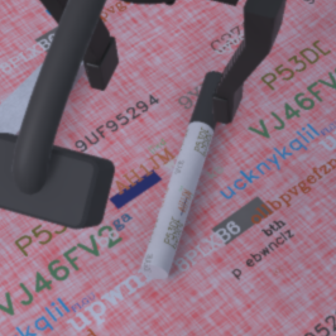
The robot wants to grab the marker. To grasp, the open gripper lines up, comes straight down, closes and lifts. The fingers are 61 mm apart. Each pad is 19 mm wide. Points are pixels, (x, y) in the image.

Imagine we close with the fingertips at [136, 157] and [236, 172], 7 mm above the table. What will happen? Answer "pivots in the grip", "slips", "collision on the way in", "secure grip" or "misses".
secure grip
